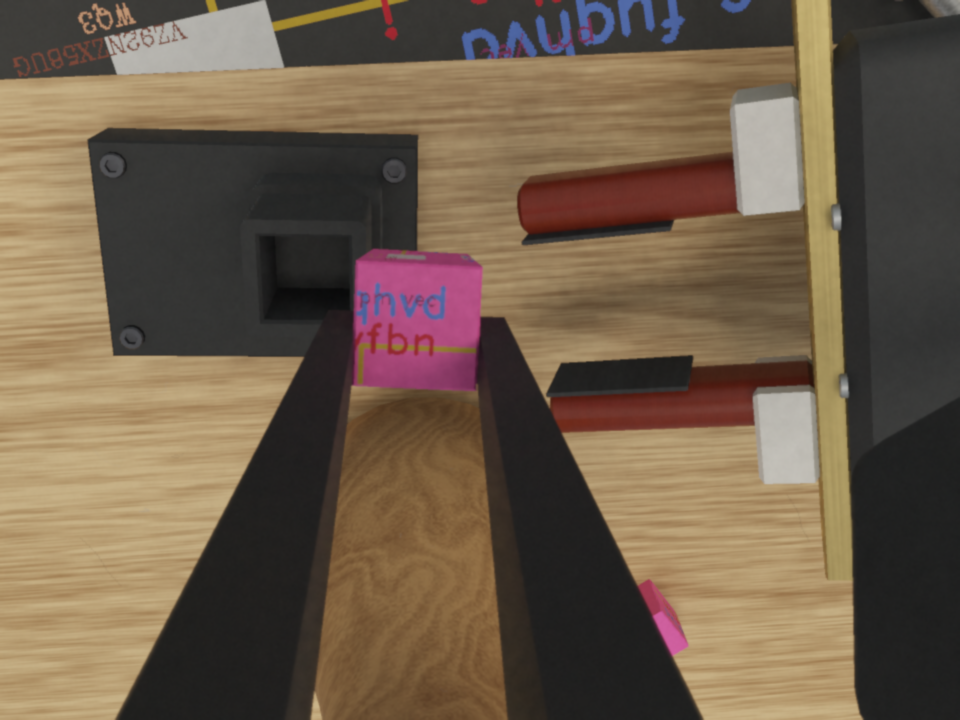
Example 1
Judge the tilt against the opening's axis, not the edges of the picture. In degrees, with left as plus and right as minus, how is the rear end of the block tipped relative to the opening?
+3°

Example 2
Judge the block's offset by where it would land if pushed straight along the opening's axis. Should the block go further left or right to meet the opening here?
left

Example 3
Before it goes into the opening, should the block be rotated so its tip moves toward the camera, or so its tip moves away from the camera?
It should be rotated so its tip moves toward the camera.

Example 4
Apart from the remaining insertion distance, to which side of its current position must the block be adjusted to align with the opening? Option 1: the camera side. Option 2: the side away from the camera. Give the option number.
2

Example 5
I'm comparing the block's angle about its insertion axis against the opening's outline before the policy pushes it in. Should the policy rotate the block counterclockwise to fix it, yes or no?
Yes.

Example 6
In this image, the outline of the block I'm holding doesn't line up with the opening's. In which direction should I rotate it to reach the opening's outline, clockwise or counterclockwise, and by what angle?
Counterclockwise, 2°.
